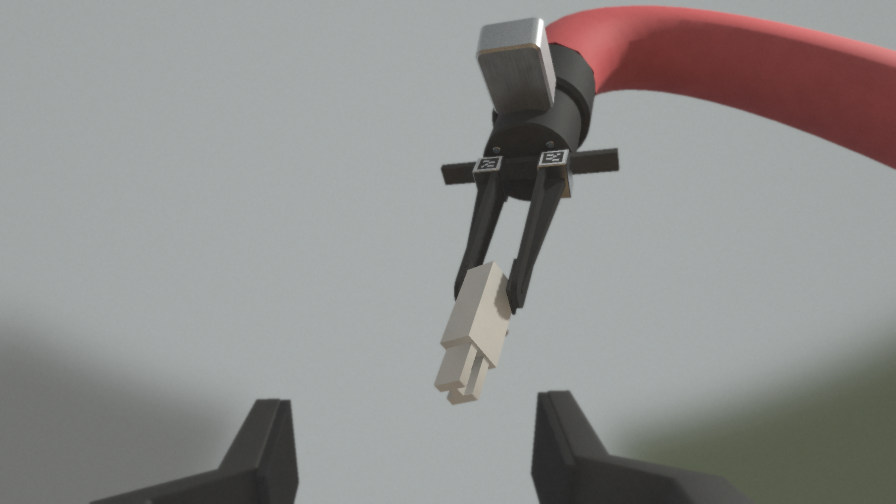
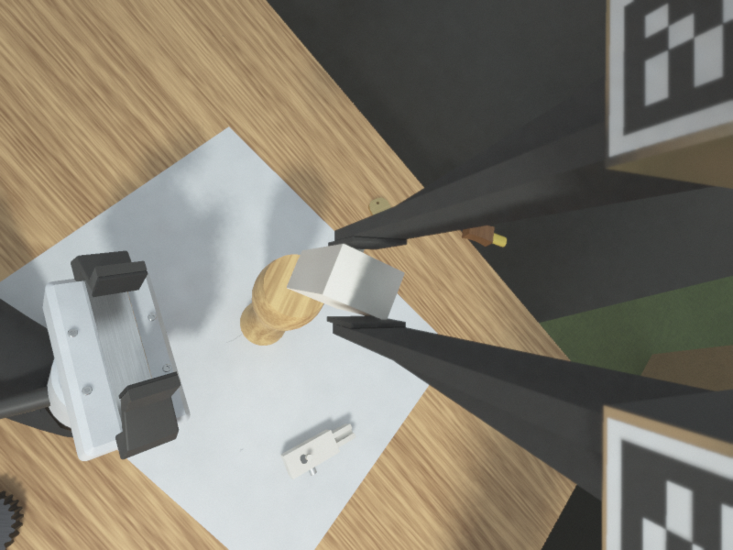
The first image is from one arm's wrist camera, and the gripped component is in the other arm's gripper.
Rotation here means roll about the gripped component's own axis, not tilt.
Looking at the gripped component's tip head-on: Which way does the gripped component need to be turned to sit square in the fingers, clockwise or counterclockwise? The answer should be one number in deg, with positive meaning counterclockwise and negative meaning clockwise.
-22

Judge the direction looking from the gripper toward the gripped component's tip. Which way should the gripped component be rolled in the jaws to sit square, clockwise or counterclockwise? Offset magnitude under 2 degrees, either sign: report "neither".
Counterclockwise

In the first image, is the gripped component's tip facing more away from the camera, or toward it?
Toward
